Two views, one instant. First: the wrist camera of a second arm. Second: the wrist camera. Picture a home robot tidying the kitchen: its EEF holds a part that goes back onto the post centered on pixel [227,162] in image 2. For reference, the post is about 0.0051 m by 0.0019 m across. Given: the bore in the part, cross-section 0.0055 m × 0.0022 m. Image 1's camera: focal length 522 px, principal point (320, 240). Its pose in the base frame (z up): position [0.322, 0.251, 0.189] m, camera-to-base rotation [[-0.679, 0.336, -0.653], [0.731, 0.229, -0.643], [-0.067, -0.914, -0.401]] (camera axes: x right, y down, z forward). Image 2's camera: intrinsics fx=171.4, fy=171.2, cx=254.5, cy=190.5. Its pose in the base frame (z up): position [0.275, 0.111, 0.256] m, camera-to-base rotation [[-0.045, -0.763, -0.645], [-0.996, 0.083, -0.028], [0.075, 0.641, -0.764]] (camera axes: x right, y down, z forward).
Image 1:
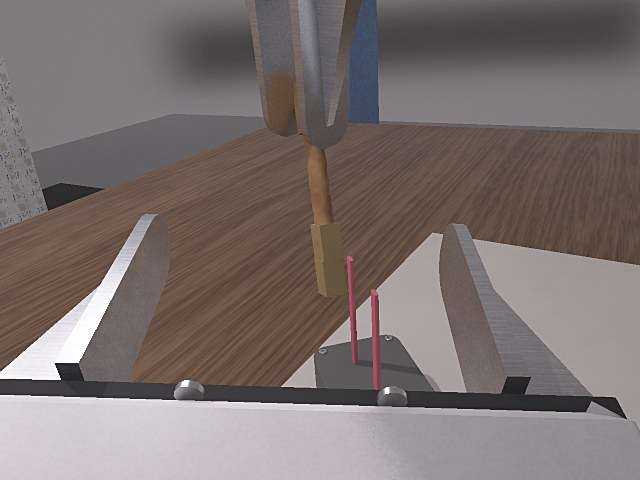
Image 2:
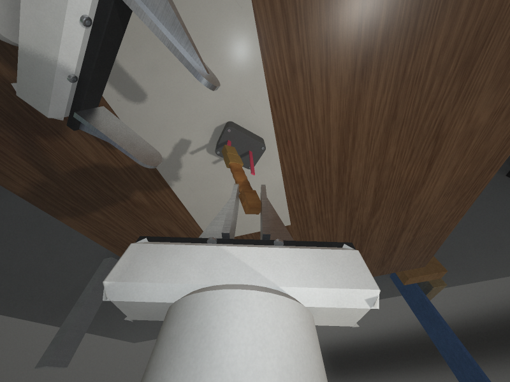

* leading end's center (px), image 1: (333, 293)
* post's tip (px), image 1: (374, 292)
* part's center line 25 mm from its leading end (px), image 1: (325, 228)
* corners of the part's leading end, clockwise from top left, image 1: (318, 293), (339, 289), (349, 293), (326, 297)
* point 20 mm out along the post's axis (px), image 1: (373, 248)
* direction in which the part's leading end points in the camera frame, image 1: [0.13, 0.99, 0.08]
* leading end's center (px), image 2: (228, 149)
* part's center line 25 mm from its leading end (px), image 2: (234, 164)
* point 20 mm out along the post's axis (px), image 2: (226, 172)
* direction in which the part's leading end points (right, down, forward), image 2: [-0.34, -0.73, 0.59]
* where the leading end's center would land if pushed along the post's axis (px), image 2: (228, 146)
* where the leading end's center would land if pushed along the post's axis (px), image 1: (334, 310)
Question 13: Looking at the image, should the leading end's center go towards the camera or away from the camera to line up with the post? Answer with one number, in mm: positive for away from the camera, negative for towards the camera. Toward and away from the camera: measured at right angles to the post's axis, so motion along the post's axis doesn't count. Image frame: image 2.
20.5
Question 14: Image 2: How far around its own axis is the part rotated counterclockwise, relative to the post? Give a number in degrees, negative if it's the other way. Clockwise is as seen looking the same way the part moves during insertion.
2
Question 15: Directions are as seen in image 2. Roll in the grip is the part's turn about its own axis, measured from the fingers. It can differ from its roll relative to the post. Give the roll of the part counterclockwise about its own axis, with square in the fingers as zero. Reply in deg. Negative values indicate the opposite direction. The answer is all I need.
-29
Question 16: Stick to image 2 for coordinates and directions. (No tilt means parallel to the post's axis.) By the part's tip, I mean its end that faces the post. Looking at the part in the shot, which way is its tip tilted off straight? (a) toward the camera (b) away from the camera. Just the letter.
a
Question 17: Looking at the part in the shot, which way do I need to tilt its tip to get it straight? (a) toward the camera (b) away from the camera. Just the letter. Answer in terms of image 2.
b
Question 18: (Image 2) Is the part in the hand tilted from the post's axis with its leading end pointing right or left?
left
